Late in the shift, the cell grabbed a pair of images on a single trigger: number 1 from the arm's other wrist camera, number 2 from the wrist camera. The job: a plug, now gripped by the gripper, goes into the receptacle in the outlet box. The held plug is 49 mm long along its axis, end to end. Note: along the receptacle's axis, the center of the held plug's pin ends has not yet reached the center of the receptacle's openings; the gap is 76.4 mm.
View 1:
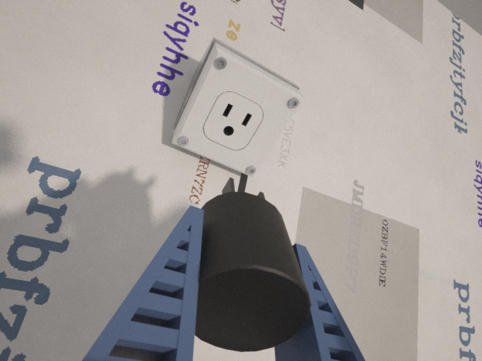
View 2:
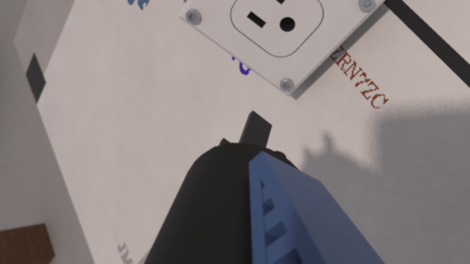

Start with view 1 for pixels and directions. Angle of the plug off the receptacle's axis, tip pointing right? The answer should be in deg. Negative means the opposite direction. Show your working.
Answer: Tip at (236, 201)
30 mm back along its center line: (241, 255)
If it were straight, that would be at (245, 262)
The difference has a component of 2.2 px left
At about 3.46 px/mm, that's 2.2 / 3.46 = 0.6 mm
Its rear end leans asin(0.6 / 30) = 1° that way, so its tip points right
Final answer: 1
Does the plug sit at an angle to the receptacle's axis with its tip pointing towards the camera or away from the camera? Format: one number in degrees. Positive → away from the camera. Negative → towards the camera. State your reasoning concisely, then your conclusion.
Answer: Tip at (236, 201)
30 mm back along its center line: (241, 255)
If it were straight, that would be at (245, 262)
The difference has a component of 6.8 px towards the camera
At about 2.42 px/mm, that's 6.8 / 2.42 = 2.8 mm
Its rear end leans asin(2.8 / 30) = 5° that way, so its tip points away from the camera
Final answer: 5
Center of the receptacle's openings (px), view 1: (233, 122)
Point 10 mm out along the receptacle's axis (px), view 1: (234, 129)
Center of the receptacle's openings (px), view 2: (276, 15)
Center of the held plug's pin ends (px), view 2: (261, 143)
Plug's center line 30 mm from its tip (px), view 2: (233, 234)
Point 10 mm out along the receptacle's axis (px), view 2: (274, 25)
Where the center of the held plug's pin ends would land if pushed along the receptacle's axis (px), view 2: (278, 28)
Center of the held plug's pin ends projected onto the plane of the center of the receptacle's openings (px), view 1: (224, 126)
